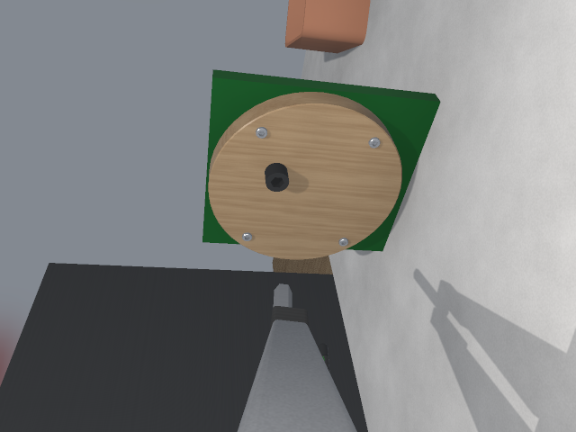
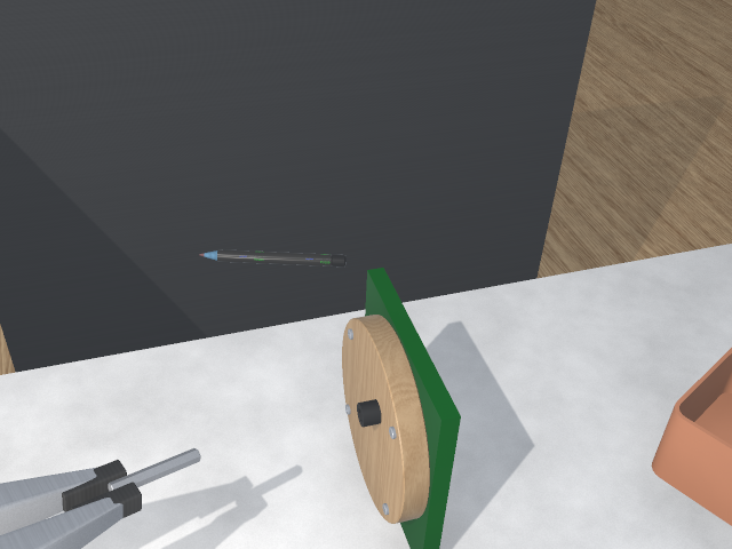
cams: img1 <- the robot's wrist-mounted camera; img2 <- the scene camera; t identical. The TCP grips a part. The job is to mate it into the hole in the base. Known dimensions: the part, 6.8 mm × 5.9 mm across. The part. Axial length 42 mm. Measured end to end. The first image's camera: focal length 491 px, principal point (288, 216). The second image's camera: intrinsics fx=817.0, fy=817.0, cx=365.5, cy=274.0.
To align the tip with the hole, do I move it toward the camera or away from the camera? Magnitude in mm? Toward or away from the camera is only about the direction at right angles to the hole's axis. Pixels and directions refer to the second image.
away, 9.0 mm
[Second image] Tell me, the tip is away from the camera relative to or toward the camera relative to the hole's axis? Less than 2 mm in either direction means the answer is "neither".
toward
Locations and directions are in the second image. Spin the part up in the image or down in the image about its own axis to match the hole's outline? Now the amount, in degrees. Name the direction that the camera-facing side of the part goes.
0°
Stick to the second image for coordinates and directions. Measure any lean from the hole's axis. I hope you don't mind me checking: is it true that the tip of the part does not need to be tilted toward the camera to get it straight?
No
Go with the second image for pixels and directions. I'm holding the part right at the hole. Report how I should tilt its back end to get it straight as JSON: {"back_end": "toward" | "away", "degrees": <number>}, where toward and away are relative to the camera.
{"back_end": "away", "degrees": 20}
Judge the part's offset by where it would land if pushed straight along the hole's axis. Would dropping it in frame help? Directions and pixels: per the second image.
No
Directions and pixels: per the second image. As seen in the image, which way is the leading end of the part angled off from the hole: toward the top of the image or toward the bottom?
top
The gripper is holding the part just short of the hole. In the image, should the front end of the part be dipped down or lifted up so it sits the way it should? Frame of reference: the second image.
down
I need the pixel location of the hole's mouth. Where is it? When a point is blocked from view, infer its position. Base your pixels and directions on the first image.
(277, 182)
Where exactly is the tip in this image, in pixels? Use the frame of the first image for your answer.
(283, 290)
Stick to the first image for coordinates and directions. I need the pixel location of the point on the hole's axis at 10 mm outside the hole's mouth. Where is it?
(278, 194)
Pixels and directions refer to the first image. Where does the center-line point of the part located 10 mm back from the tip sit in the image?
(282, 303)
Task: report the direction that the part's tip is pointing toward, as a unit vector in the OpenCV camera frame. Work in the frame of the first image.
[0.00, -0.32, 0.95]
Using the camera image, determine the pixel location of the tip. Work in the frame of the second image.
(197, 454)
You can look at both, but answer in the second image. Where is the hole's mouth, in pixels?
(360, 415)
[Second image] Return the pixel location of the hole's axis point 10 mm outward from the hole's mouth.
(340, 419)
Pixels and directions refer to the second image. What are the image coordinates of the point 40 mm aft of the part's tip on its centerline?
(114, 488)
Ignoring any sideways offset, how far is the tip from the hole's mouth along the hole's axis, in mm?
80.4 mm
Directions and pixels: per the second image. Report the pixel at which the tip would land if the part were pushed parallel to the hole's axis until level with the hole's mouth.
(365, 419)
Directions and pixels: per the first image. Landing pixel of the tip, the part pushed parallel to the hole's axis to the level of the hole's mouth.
(269, 169)
